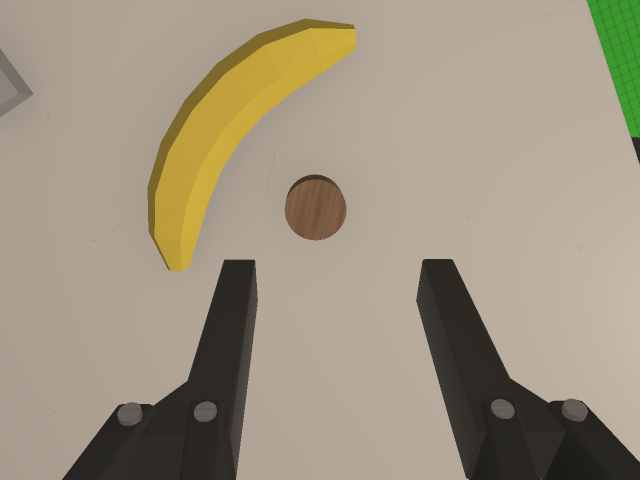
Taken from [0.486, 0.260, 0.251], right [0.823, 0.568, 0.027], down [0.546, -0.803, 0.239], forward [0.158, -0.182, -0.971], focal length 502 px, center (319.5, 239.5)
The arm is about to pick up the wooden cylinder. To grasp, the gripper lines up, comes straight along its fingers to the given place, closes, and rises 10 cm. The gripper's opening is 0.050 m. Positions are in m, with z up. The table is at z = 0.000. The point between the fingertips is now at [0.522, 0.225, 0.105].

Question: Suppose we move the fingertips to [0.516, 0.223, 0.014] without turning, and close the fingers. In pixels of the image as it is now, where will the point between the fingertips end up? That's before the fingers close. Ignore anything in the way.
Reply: [312, 217]

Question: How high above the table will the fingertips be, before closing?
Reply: 0.014 m

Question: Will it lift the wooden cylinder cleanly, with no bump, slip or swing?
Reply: Yes
